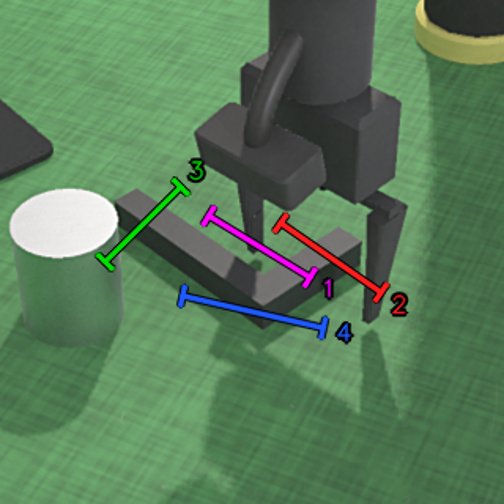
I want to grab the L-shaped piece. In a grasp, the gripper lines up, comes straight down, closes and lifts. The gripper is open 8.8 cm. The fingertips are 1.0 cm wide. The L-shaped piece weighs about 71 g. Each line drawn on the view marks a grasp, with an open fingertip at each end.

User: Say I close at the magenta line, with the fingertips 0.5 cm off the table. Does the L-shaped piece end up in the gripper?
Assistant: No
